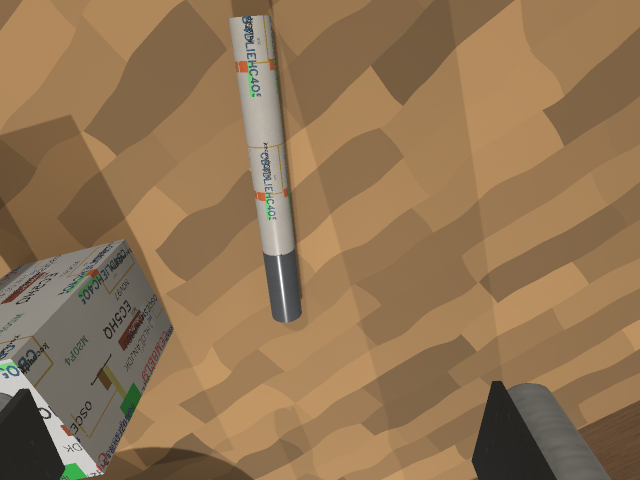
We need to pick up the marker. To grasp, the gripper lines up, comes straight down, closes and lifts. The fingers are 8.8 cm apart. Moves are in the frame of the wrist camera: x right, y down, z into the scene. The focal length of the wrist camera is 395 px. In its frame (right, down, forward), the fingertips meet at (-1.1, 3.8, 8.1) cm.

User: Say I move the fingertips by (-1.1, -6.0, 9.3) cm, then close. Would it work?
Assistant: No

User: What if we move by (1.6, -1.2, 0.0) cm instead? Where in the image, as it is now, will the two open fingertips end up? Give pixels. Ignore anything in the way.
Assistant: (130, 370) and (559, 363)

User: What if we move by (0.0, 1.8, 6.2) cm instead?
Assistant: (168, 396) and (410, 392)

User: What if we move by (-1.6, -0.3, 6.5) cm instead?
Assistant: (127, 336) and (365, 333)
